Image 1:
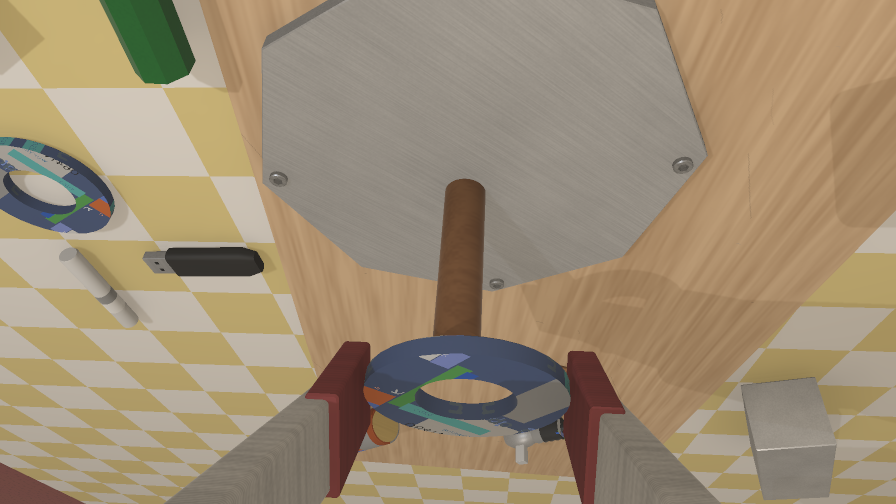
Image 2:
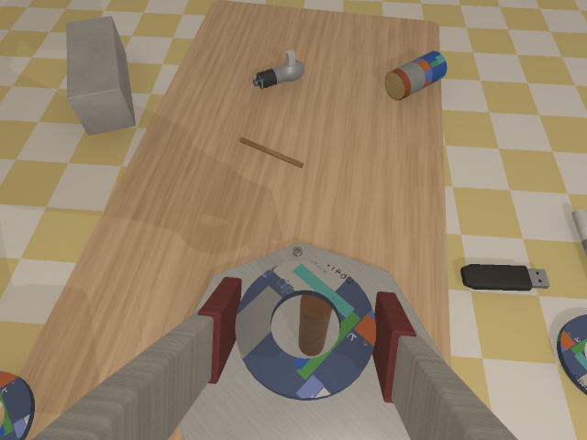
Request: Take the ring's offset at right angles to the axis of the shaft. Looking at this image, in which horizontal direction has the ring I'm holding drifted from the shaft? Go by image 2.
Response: To the left.
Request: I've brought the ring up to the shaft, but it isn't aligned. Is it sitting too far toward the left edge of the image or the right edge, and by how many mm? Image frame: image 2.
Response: The left edge, 4 mm
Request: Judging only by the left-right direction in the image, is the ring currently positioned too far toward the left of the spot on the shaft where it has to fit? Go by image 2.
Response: Yes
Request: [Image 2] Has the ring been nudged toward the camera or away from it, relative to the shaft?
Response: Toward it
